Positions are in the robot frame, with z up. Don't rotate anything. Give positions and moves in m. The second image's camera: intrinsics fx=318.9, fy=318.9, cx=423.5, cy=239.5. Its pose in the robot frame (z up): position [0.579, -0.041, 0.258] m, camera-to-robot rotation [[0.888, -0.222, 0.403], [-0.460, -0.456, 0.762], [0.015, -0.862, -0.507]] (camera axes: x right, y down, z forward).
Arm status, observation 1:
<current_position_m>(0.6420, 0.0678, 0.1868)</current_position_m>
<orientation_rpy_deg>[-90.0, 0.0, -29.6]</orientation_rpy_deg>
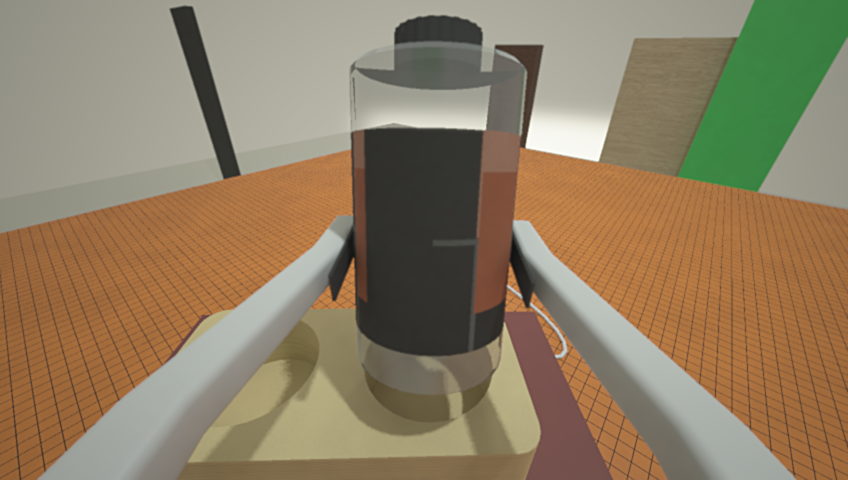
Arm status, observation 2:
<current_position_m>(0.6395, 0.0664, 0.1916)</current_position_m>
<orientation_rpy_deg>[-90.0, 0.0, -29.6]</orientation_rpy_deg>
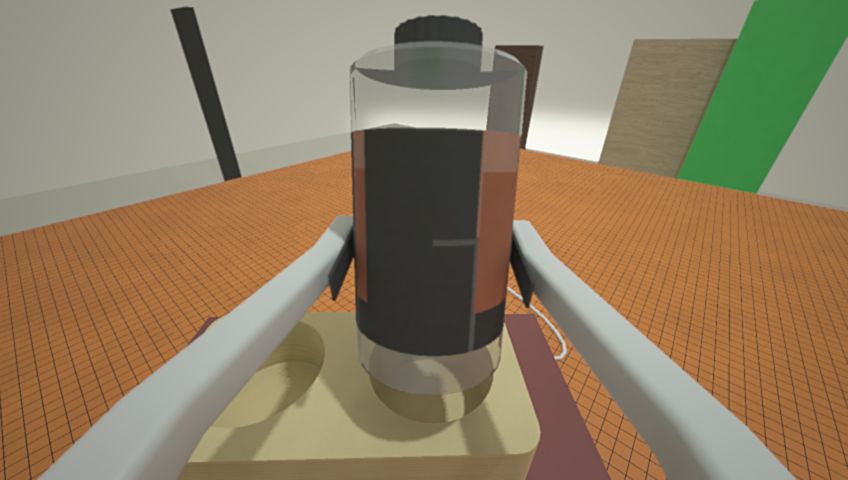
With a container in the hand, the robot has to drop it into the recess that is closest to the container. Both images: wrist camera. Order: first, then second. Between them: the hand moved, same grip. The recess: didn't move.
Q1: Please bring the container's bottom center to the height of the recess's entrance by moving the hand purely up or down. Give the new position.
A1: (0.6395, 0.0664, 0.1683)
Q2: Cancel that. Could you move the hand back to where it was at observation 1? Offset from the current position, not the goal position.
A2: (0.0025, 0.0014, -0.0048)
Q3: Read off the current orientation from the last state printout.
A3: [-90.0, 0.0, -29.6]
